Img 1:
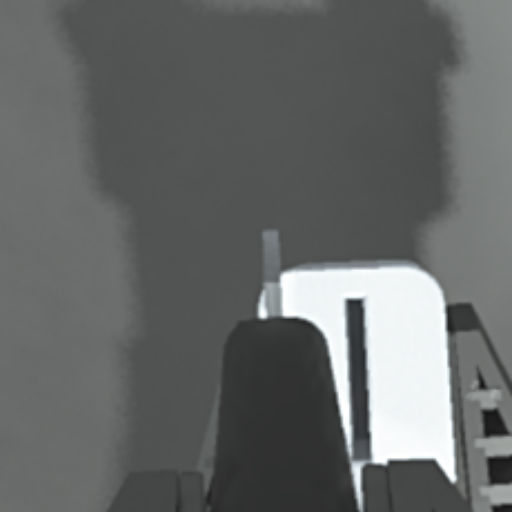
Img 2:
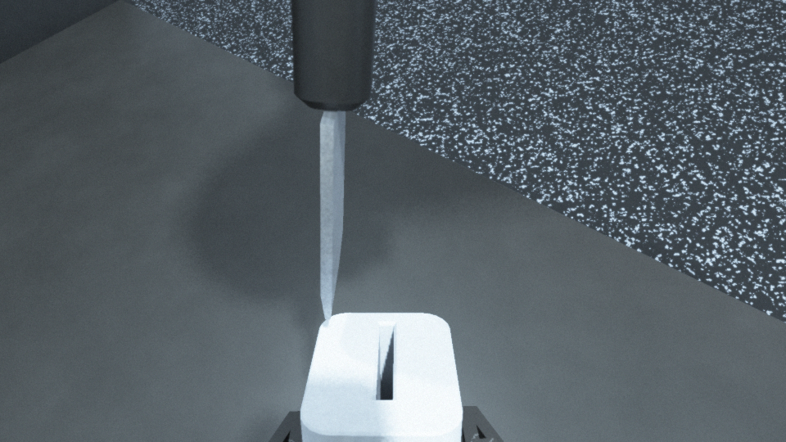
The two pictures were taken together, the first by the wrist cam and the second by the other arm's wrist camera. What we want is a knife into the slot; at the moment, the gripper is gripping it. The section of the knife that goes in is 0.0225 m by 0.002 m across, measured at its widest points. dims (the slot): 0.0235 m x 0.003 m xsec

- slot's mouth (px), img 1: [357, 379]
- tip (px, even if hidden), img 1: [273, 299]
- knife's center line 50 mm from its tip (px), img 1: [278, 400]
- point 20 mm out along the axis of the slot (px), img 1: [355, 393]
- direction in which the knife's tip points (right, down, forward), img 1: [0.00, -0.01, 1.00]
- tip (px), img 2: [332, 290]
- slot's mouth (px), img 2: [385, 356]
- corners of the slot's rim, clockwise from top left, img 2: [379, 322], [394, 322], [393, 397], [375, 397]
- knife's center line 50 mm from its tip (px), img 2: [335, 48]
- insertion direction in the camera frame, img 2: [0.01, 0.92, 0.38]
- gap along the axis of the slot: 7.4 mm
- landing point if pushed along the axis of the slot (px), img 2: [334, 321]
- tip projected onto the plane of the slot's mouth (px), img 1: [277, 296]
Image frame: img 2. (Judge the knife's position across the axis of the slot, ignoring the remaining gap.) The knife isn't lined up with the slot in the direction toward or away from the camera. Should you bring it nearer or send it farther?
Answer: Nearer
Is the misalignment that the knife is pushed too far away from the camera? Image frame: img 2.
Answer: Yes
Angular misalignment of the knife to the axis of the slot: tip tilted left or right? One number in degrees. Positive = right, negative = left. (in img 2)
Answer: -3
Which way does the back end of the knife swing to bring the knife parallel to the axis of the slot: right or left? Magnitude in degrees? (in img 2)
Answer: left, 3°
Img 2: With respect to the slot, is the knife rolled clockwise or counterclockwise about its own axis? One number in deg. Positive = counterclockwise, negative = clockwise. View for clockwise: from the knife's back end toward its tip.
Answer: 0
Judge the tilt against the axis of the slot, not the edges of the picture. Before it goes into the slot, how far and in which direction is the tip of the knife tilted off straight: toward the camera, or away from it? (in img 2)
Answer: 11° away from the camera
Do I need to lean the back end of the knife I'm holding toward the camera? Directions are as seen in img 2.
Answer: No.
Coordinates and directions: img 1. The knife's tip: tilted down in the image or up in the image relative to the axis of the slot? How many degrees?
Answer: up, 10°
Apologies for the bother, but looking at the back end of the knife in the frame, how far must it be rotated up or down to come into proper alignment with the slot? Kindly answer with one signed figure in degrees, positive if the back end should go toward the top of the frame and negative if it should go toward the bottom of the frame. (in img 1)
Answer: +10°
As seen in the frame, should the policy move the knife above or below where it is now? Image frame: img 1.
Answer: Below
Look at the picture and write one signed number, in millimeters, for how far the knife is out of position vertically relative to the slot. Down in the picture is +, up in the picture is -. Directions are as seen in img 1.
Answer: -11.7 mm
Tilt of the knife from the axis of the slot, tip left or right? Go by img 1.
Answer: left
